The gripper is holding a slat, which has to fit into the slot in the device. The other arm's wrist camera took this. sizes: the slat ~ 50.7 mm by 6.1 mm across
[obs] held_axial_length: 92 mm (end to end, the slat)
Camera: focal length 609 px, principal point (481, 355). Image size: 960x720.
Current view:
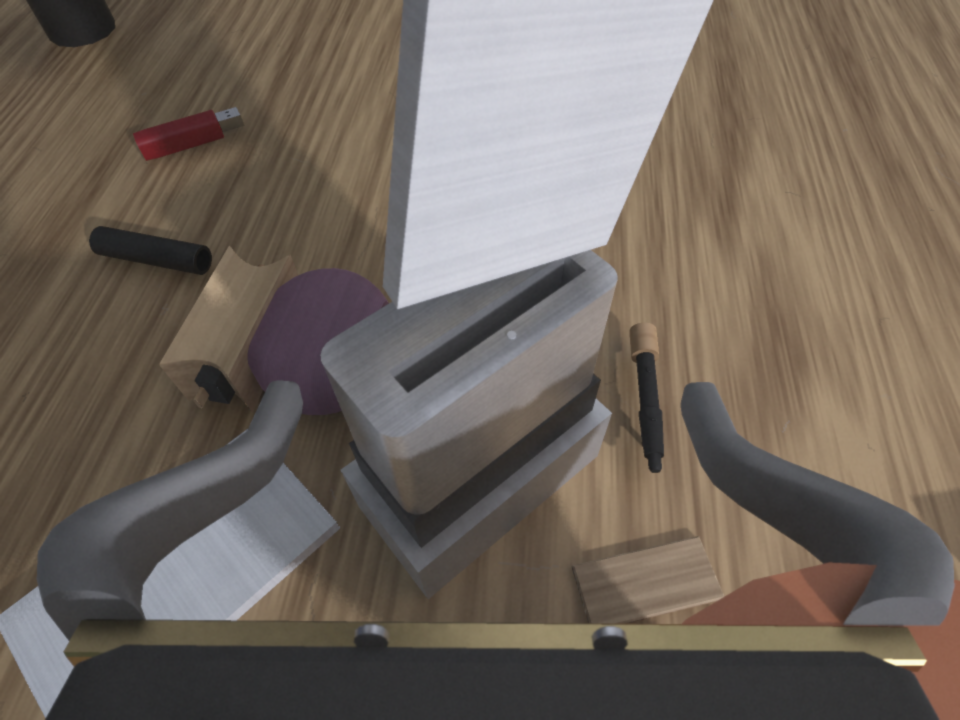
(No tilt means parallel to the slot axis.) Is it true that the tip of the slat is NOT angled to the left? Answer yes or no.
no
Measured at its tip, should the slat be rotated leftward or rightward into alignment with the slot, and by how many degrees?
Rightward, 11°
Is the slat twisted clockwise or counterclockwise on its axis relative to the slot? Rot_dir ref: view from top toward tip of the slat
Clockwise
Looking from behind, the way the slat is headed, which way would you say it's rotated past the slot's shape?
Clockwise.
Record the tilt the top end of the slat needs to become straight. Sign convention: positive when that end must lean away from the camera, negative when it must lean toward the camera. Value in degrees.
-5°
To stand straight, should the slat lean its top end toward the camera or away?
toward
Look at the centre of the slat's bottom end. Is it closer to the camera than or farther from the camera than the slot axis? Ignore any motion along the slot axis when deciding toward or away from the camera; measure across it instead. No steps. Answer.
Farther
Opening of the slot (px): (492, 317)
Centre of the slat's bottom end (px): (503, 264)
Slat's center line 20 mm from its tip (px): (526, 181)
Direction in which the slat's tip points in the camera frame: [-0.18, 0.62, 0.77]
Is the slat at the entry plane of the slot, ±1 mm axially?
No
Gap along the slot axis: 15 mm
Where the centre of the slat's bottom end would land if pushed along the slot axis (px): (502, 311)
